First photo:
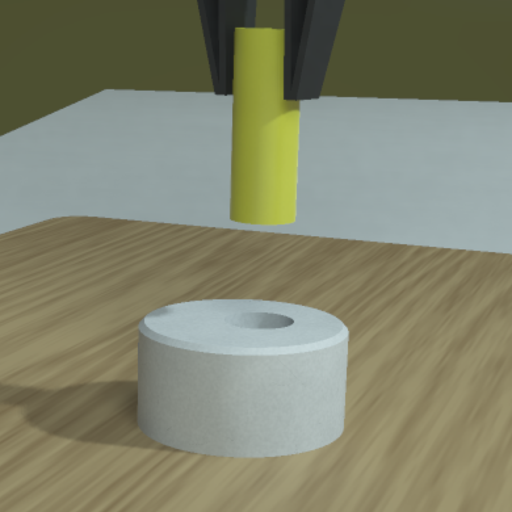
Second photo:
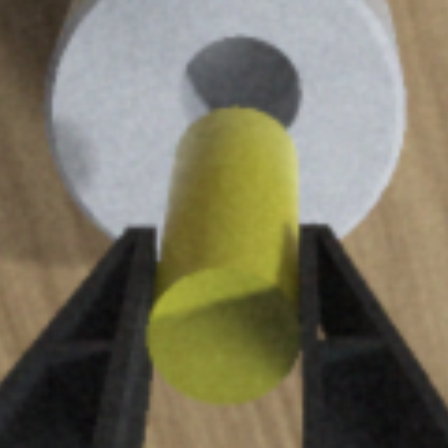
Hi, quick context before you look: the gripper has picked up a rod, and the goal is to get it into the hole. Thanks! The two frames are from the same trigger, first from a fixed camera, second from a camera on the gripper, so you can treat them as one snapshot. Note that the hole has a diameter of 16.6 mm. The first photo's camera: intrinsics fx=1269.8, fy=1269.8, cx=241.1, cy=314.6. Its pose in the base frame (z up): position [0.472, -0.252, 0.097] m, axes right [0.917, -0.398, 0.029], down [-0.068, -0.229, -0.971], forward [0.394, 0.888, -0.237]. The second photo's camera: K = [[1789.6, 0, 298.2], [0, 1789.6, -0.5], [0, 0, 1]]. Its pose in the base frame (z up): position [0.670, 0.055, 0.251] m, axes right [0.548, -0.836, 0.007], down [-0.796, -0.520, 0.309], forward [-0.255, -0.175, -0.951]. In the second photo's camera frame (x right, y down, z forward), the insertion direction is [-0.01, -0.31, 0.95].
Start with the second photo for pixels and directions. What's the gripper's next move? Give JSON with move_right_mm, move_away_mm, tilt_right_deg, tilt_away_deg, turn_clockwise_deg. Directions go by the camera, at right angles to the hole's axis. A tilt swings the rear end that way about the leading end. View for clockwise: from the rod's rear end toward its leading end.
{"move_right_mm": 0.0, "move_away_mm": -0.1, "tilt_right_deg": 0, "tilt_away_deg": 0, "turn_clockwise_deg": 0}
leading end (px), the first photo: [262, 219]
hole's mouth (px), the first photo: [259, 320]
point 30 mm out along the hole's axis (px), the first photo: [263, 194]
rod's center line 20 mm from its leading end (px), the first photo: [265, 132]
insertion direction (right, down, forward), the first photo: [-0.03, 0.97, 0.24]
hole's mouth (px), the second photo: [240, 94]
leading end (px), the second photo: [235, 165]
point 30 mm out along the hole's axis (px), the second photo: [234, 184]
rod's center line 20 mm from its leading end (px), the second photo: [231, 236]
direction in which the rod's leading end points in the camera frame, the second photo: [-0.01, -0.31, 0.95]
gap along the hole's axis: 24.1 mm
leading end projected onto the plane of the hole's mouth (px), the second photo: [240, 94]
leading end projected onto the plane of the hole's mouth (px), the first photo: [259, 320]

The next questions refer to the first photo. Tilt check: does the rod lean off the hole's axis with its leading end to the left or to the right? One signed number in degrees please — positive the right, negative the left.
0
